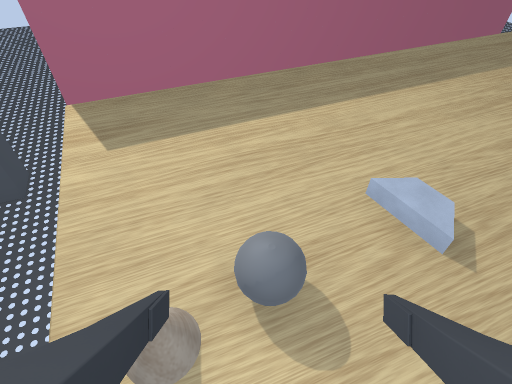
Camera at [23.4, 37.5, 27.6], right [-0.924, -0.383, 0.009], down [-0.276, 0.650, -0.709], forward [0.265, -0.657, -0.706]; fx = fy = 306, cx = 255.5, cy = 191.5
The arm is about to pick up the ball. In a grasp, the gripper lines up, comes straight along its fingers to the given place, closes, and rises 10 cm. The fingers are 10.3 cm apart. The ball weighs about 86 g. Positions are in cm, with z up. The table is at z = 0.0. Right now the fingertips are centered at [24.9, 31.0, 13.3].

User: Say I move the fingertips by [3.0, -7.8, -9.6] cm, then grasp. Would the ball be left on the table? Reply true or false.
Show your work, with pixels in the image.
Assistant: Open fingertips: [210, 262] and [325, 264]
Their height above the table: 3.7 cm
Way in: clear.
The fingers overlap it by 3.1 cm from their tips.
Width at the pads: 6.4 cm
Once gripped, the pads press on it head-on.
Weight: about 86 g
Center of mass: [270, 267]
The pads can hold that.
Answer: false

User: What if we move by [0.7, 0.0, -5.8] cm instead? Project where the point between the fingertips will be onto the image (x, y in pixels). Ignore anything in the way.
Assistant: [259, 342]

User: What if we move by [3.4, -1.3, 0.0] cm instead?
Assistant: [224, 260]
